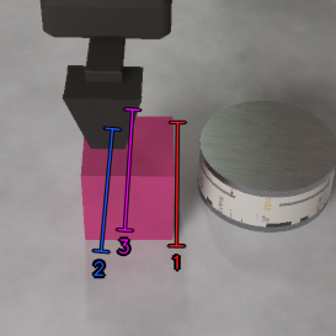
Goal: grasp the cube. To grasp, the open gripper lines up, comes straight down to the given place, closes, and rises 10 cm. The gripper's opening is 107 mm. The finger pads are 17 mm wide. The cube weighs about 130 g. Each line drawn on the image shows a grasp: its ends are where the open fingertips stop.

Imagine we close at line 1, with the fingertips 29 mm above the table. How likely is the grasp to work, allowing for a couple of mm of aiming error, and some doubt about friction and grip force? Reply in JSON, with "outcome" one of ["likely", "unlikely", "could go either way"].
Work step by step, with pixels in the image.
Open fingertips: [176, 245] and [177, 122]
Way in: clear.
The fingers overlap it by 24 mm from their tips.
Width at the pads: 52 mm
Once gripped, the pads press on it head-on.
Weight: about 130 g
Center of mass: [129, 177], 26 mm horizontally from the middle of where it's gripped
The pads can hold that.
Answer: {"outcome": "likely"}
